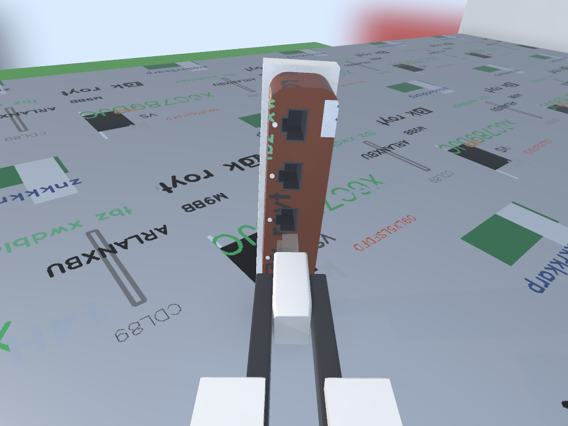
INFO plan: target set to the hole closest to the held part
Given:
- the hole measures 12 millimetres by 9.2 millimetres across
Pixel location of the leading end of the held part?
(289, 244)
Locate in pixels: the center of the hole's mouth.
(288, 220)
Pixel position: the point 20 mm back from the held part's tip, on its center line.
(290, 273)
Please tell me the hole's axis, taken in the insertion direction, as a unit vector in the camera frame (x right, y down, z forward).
[-0.05, -0.56, 0.83]
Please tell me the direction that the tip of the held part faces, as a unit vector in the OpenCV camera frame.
[0.00, -0.49, 0.87]
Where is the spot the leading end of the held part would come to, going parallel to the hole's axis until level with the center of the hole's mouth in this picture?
(288, 229)
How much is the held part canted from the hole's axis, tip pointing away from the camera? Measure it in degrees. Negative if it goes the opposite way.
5
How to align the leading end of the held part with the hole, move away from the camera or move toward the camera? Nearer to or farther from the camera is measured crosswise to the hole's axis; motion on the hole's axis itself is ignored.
toward
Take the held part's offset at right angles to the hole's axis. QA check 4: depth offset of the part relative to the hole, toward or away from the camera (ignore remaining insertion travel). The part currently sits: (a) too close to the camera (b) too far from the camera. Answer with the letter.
b
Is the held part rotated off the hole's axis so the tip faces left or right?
right
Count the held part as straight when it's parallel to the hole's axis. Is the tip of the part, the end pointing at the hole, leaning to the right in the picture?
Yes
